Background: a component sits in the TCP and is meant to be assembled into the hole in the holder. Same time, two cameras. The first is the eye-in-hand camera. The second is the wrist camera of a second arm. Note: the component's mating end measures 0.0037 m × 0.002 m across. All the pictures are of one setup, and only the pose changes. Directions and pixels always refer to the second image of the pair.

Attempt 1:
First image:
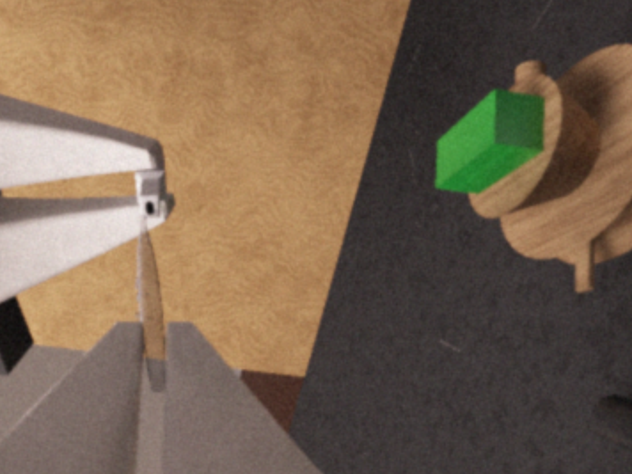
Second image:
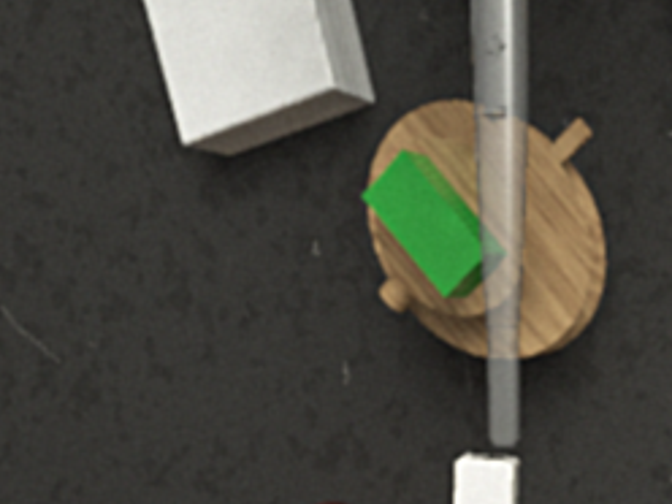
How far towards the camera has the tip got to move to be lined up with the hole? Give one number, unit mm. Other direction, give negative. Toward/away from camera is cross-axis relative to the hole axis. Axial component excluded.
-2.5

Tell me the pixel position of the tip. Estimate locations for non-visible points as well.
(504, 445)

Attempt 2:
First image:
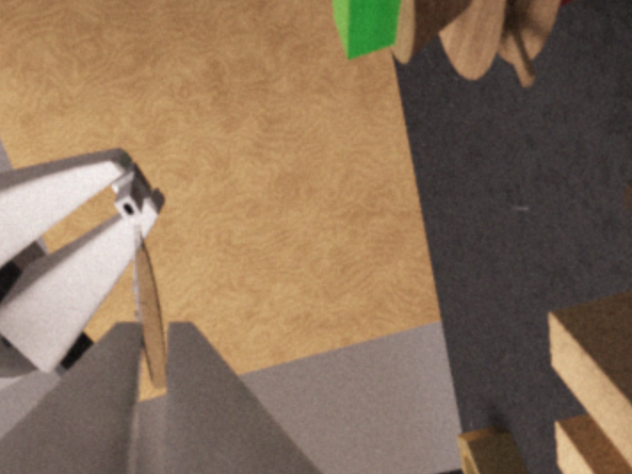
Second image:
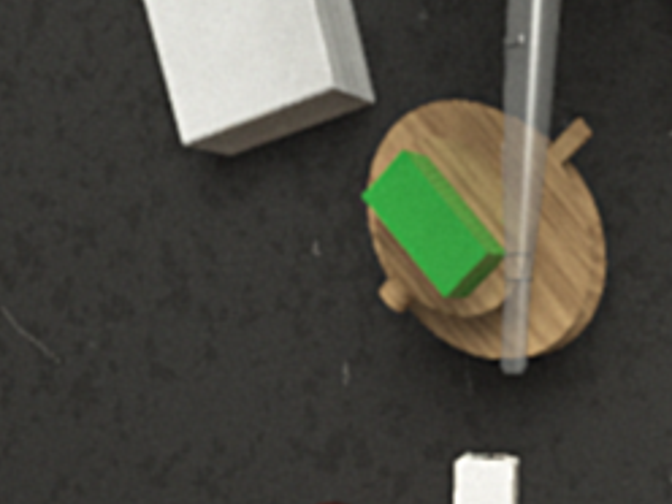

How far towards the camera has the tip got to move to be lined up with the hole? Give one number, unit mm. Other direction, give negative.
1.5

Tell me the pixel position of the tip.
(513, 372)

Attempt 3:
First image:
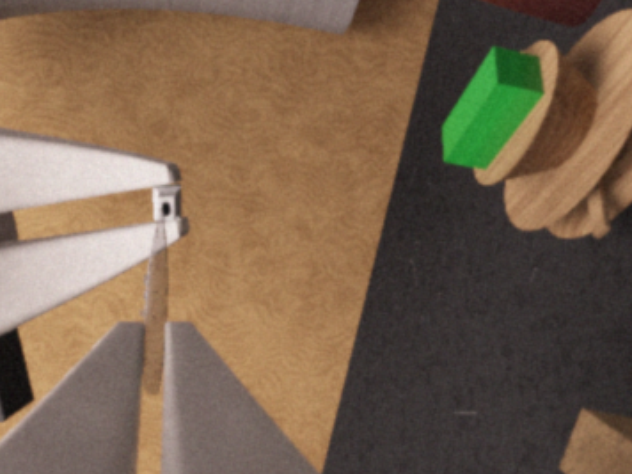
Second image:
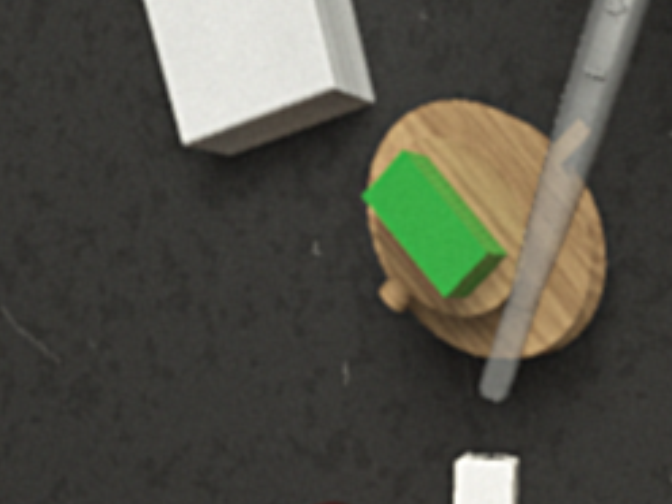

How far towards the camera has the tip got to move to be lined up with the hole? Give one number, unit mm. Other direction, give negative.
-1.1

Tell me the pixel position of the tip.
(491, 398)
